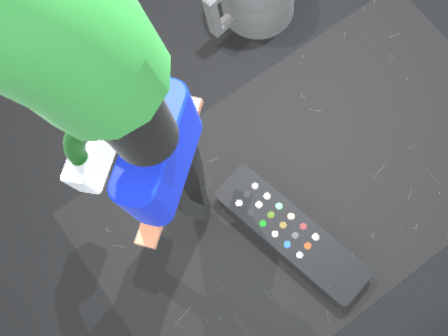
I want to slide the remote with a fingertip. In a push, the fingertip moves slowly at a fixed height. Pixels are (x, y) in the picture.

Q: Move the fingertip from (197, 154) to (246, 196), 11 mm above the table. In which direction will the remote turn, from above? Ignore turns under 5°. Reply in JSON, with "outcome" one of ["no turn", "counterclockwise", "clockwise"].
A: {"outcome": "no turn"}
